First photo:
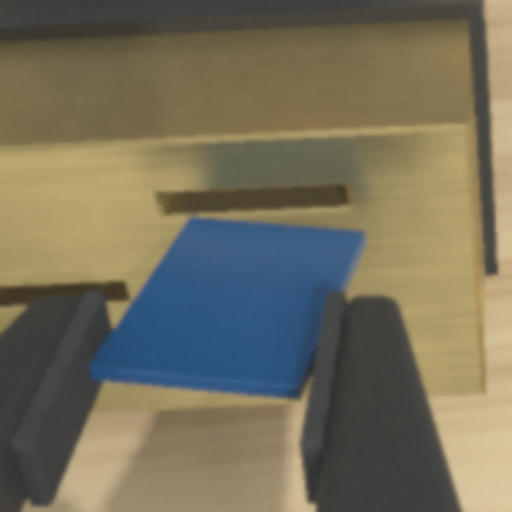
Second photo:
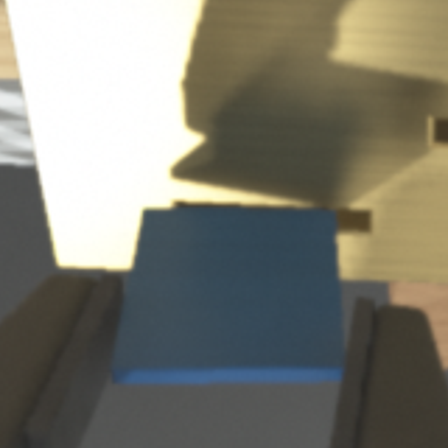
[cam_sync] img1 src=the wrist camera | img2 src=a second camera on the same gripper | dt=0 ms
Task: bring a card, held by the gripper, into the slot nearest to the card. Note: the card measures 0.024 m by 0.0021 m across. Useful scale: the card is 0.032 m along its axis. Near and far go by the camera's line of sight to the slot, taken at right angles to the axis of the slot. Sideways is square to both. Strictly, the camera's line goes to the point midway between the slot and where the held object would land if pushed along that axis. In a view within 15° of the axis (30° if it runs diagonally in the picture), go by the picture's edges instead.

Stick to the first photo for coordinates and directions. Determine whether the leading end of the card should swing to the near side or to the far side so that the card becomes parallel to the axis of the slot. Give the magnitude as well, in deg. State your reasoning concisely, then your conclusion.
If it were straight, the card would be seen about 34° from end-on
It's seen about 37° from end-on
Its rear end leans 37 - 34 = 3° to the far side, so its leading end points to the near side
=> Far side, 3°
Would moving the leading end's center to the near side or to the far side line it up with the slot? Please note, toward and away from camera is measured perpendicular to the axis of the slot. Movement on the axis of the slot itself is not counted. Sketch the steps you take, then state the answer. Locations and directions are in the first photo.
The first photo: leading end at (278, 229), slot at (253, 201)
The second photo: leading end at (240, 213), slot at (272, 218)
Let g be the gap along the axis, d the offset away from the first photo's camera, and s the offset to the right in the first photo
s ≈ 4.1 mm
In the first photo it looks 2.6 mm out along the axis: 0.54 g + 0.84 d - 0.02 s = 2.6
In the second photo it looks 0.7 mm out along the axis: 0.56 g - 0.83 d - 0.08 s = 0.7
Solving: g = 3.4 mm, d = 1.0 mm
=> Near side
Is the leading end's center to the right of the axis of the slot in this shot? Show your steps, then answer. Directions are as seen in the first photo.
Leading end at (278, 229), slot at (253, 201)
Gap along the axis ≈ 3.4 mm
Pushed straight in, it lands at (281, 216)
Its miss has a component of 31.0 px right
Scale that way ≈ 7.55 px/mm
Offset = 31.0 / 7.55 = 4.1 mm
=> Yes
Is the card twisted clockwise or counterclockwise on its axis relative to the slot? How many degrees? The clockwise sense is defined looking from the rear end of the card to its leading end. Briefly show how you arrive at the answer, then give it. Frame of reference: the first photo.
Across its leading end, its midline runs from (191, 222) to (366, 237)
Matched to the slot, that would run from (192, 226) to (365, 232)
So it's rolled about 3° clockwise
=> Clockwise, 3°
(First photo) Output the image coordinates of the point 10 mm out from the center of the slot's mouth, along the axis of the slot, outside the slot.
(241, 241)
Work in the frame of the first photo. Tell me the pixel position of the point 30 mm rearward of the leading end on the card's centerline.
(199, 372)
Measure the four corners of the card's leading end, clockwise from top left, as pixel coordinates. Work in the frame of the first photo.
(190, 215), (365, 230), (366, 243), (192, 229)
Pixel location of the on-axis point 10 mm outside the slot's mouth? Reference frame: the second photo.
(259, 260)
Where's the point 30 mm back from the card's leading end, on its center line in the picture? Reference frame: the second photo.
(231, 364)
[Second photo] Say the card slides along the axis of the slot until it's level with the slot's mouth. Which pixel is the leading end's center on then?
(245, 200)
